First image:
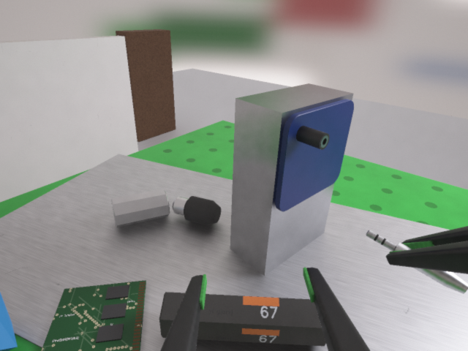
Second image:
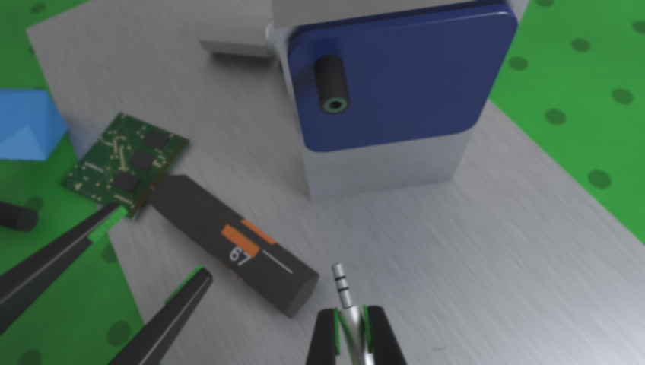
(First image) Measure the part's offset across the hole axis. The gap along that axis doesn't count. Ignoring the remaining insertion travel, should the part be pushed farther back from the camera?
No.

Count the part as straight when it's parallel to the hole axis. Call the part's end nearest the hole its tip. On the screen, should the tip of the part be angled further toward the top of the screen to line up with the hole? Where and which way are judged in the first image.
No

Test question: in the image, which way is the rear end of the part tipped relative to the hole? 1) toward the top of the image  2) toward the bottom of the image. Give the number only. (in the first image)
2

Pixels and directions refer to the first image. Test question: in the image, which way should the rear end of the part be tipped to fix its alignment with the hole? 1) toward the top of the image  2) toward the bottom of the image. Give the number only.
1

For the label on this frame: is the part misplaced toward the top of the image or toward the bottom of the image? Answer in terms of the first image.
Bottom

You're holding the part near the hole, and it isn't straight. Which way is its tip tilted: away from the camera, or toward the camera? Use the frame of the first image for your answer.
toward
